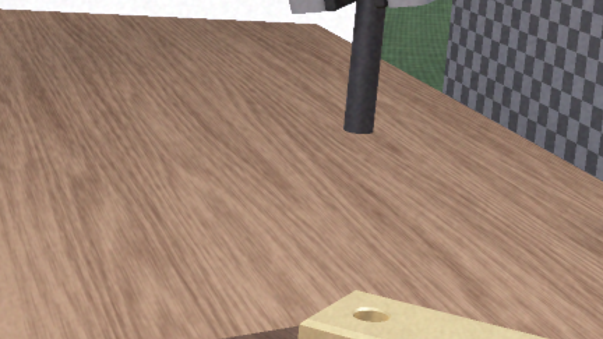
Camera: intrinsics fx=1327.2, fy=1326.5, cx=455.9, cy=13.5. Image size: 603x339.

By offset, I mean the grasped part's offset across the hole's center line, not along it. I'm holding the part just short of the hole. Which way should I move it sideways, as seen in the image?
Right.
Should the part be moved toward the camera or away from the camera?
toward the camera
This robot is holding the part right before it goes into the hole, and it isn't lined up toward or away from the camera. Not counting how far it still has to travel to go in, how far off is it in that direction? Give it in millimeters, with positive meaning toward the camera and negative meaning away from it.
-1.3 mm
